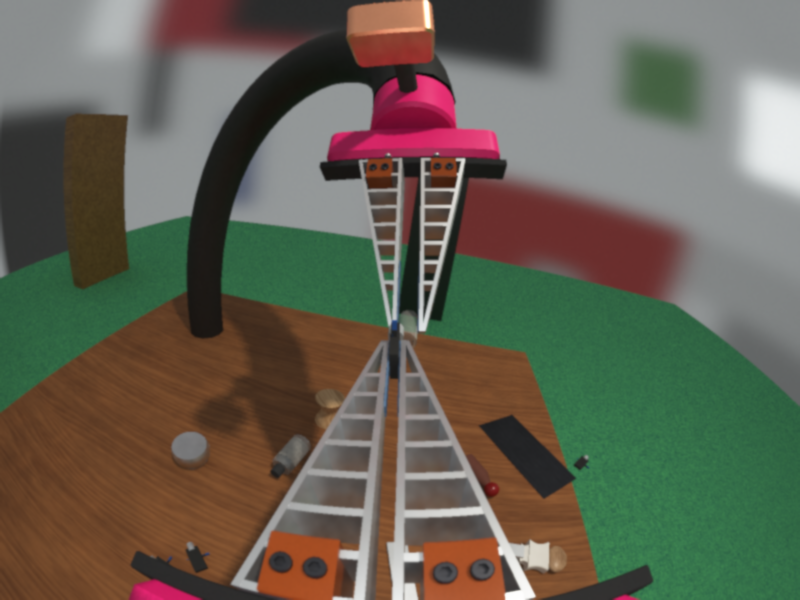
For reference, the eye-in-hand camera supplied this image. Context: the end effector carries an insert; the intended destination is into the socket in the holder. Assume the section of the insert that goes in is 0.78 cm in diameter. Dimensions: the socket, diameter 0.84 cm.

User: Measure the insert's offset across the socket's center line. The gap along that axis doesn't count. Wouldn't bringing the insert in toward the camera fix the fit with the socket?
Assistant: No
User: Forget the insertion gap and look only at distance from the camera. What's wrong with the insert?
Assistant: Too close to the camera.
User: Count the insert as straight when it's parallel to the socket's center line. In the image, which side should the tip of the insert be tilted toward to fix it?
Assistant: Right
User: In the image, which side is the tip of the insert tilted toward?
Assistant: Left
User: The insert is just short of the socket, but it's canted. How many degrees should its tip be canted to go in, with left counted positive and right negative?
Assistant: -5°
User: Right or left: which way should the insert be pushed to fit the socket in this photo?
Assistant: It should be pushed to the right.
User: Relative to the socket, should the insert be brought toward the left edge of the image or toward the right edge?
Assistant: It should be brought toward the right edge.
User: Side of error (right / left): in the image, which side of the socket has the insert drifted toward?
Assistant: Left
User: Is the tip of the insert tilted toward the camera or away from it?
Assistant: toward
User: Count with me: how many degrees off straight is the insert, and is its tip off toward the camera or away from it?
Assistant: 3 degrees, toward the camera.
